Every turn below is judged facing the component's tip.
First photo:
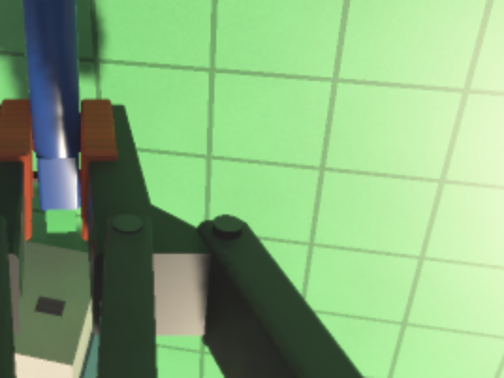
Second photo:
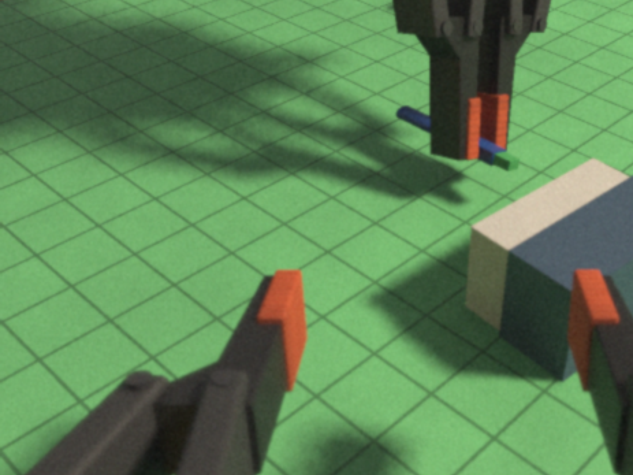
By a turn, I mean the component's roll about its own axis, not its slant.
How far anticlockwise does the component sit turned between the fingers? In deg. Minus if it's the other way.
0
